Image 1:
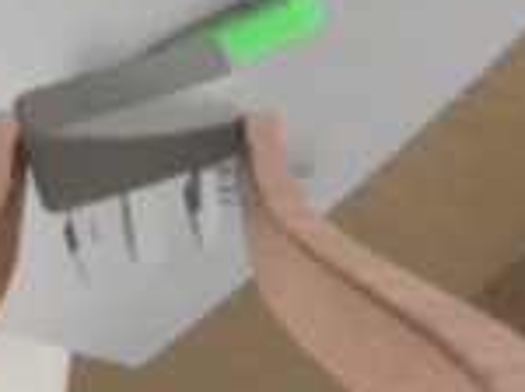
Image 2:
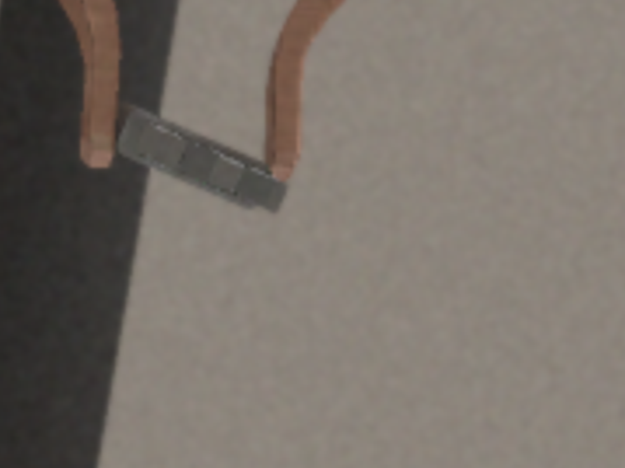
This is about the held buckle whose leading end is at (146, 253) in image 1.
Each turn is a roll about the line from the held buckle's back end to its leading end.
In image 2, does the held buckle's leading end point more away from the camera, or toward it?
Toward
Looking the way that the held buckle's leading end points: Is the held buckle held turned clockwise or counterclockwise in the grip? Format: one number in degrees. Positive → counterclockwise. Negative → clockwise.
+18
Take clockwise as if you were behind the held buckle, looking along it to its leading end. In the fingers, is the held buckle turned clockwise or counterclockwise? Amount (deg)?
Counterclockwise, 18 degrees
